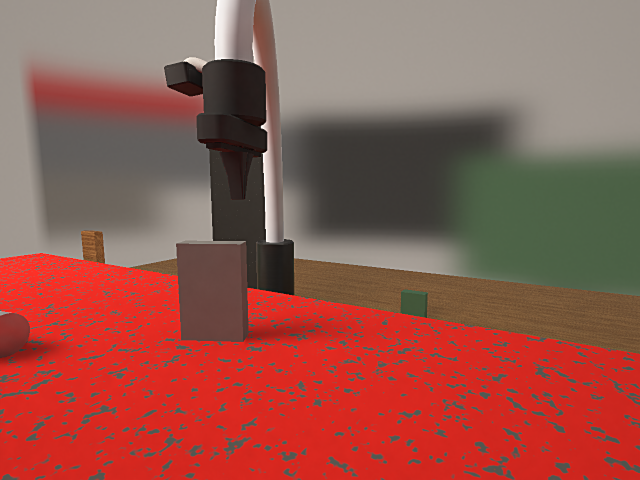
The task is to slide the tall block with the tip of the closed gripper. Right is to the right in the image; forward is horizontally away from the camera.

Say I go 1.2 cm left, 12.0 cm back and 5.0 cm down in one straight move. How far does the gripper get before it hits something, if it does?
About 9.9 cm
